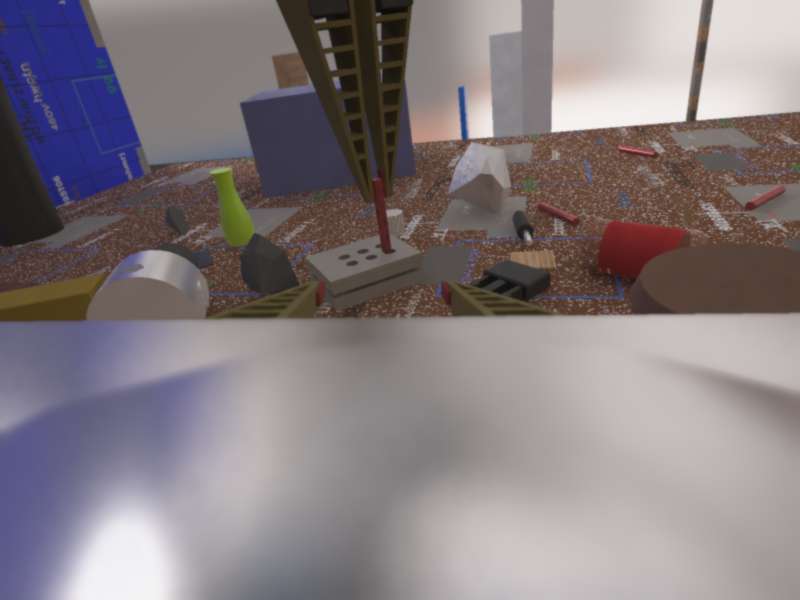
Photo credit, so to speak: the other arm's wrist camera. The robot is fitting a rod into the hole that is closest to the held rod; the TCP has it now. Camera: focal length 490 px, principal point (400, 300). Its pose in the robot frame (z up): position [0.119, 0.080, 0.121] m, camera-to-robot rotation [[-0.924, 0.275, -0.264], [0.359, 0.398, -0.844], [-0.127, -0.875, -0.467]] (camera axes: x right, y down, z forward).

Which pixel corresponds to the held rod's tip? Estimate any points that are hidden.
(386, 250)
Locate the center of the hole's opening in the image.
(389, 251)
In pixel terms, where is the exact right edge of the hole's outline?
(395, 250)
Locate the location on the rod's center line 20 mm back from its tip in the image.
(381, 216)
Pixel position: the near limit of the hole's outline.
(390, 253)
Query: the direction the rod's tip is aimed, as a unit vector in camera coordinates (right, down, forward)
[0.12, 0.88, 0.47]
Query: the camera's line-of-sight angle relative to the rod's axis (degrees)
68
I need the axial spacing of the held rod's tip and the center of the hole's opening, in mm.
0
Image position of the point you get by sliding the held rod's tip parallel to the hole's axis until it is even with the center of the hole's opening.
(386, 250)
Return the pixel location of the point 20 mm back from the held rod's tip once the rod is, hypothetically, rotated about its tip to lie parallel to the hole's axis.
(381, 216)
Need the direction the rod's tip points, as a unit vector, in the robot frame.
[0.00, 0.00, -1.00]
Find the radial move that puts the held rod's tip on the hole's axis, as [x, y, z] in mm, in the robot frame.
[-0.9, 2.4, 0.0]
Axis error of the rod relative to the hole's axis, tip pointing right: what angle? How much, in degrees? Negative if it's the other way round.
0
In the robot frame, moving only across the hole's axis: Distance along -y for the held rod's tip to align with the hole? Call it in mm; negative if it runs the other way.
-2
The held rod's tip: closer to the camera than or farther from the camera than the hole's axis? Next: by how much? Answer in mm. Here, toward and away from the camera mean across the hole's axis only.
2 mm farther
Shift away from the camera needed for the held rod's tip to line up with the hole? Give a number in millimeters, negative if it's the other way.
-2
